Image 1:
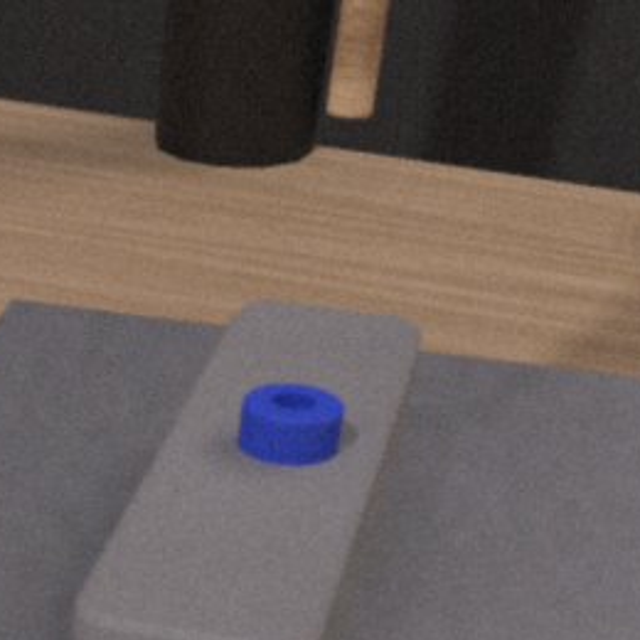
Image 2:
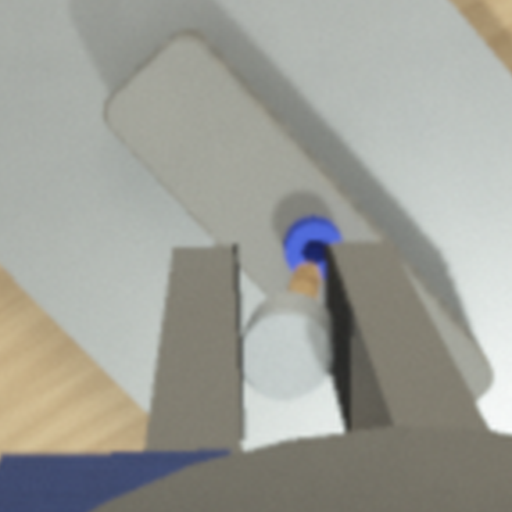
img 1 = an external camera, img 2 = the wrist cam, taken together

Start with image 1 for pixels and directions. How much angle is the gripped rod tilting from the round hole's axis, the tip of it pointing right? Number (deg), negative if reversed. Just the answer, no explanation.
0
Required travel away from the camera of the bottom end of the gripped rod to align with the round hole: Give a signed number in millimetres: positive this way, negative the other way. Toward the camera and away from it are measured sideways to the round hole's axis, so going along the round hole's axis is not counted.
-5.7
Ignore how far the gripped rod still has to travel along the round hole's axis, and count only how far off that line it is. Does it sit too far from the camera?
Yes.
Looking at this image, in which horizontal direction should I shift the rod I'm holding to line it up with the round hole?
To the left.
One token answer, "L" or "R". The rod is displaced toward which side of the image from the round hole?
R
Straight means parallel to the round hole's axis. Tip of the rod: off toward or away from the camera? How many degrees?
Toward, 8°
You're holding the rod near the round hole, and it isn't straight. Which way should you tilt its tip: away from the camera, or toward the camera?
away
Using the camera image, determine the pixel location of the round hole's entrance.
(293, 401)
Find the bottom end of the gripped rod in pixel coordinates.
(348, 115)
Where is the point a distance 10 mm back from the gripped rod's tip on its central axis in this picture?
(362, 21)
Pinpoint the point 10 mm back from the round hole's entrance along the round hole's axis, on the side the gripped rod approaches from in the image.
(305, 322)
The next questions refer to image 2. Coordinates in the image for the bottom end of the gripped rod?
(307, 276)
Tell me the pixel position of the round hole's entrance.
(314, 251)
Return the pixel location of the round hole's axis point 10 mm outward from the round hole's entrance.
(317, 265)
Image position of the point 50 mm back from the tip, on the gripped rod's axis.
(285, 353)
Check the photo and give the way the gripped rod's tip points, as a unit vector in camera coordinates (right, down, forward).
[0.13, -0.18, 0.97]
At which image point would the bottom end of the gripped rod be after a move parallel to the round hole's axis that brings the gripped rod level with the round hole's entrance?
(298, 229)
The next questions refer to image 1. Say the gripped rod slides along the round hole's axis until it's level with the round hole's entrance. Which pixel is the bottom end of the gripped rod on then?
(307, 385)
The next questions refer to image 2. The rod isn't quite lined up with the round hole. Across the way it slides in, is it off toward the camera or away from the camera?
toward
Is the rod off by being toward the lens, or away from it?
Toward the lens, 5.4 mm.
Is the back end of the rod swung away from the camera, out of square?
No
